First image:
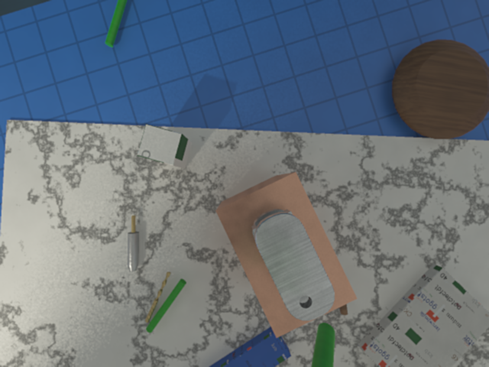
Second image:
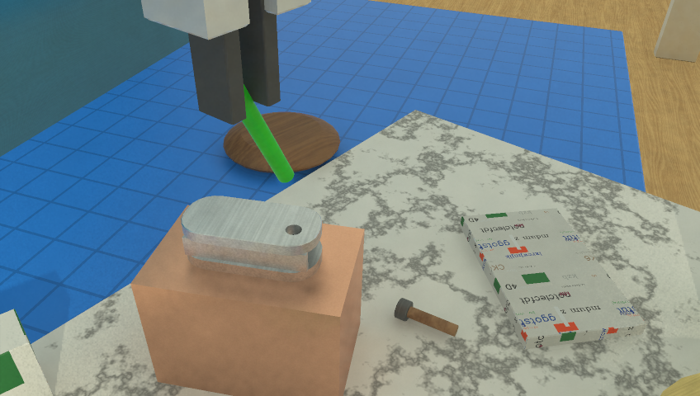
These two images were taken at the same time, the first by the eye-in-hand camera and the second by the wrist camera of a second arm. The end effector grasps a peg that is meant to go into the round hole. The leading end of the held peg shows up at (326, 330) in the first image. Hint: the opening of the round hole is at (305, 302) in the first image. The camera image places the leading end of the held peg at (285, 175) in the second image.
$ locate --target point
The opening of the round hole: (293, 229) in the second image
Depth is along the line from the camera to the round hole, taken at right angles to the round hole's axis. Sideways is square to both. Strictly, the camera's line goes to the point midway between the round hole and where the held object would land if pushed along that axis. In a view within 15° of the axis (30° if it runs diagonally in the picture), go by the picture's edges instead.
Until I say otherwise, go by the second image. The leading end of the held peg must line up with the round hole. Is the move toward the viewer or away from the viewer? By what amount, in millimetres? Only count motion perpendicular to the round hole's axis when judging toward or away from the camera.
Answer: 2 mm toward
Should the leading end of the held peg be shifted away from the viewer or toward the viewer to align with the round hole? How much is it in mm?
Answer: 2 mm toward
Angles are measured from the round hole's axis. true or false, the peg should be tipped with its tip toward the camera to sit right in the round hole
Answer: true
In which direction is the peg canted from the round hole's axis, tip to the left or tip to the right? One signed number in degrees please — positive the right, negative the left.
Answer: 17
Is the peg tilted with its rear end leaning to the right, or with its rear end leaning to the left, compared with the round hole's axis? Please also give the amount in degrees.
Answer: 17 degrees left
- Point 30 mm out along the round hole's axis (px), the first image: (327, 338)
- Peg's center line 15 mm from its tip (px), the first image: (323, 355)
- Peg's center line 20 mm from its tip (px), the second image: (270, 149)
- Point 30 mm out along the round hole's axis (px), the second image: (291, 176)
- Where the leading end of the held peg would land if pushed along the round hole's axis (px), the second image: (288, 227)
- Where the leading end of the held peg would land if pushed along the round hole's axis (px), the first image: (305, 297)
